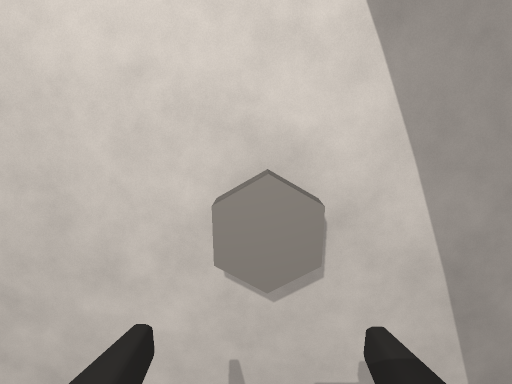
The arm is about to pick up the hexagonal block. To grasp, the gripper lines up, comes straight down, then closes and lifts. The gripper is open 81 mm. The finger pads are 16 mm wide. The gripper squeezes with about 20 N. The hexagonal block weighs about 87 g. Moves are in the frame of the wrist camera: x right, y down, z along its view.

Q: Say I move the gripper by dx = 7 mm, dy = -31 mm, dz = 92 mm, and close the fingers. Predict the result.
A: It's held firmly, and lifts cleanly.

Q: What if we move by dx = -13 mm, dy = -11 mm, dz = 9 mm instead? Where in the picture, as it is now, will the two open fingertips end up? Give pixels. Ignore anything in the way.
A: [131, 301] and [326, 303]

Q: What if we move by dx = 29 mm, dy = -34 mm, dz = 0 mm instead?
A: [228, 250] and [440, 252]
